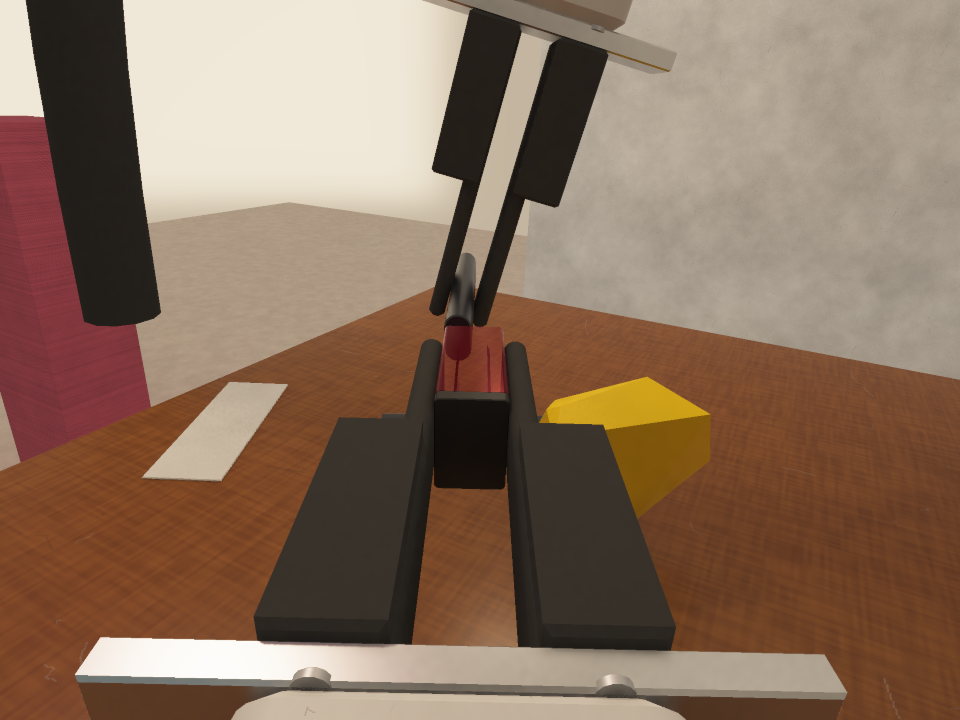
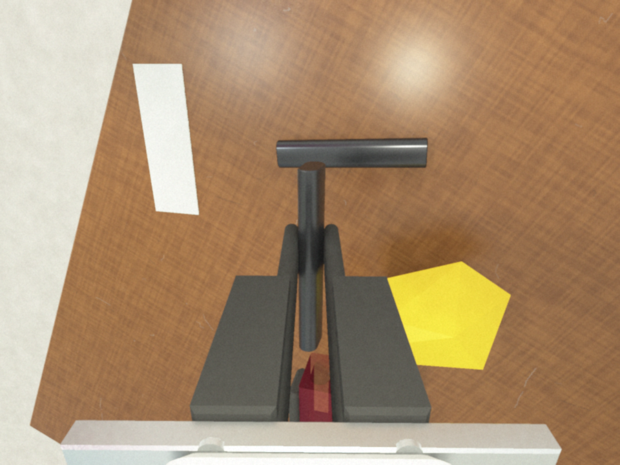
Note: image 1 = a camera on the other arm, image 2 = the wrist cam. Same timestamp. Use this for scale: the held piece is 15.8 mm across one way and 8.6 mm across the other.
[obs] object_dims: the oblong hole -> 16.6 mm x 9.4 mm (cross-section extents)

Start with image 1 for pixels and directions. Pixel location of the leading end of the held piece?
(457, 338)
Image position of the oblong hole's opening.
(473, 364)
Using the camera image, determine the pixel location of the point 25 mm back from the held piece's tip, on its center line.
(461, 312)
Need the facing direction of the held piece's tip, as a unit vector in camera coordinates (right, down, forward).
[-0.01, 0.40, -0.92]
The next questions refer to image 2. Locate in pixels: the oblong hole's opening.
(321, 371)
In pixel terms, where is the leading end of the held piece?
(310, 341)
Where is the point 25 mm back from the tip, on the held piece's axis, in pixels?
(311, 294)
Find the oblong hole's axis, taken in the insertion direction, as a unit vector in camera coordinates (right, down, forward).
[0.01, 0.91, 0.41]
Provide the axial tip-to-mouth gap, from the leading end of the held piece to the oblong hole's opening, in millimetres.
17.9 mm
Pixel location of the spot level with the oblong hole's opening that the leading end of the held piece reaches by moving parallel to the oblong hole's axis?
(311, 370)
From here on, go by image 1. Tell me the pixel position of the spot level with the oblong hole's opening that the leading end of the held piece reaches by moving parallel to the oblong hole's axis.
(455, 362)
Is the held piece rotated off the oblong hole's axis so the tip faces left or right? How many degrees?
left, 1°
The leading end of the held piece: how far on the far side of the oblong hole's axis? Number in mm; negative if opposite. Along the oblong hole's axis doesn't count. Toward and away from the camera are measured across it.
-0.5
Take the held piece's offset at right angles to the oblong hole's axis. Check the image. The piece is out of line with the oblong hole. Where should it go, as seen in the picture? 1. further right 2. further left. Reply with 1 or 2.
1
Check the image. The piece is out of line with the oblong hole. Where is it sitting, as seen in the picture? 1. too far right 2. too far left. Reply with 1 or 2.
2
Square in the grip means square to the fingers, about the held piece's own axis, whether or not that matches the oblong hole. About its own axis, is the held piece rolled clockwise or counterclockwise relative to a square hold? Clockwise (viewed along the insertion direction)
clockwise
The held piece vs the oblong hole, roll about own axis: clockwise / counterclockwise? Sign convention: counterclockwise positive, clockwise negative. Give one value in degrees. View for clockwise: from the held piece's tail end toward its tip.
-2
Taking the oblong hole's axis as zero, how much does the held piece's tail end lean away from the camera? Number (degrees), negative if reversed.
1
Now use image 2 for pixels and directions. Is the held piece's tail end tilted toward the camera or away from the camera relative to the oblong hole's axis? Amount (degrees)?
away, 1°
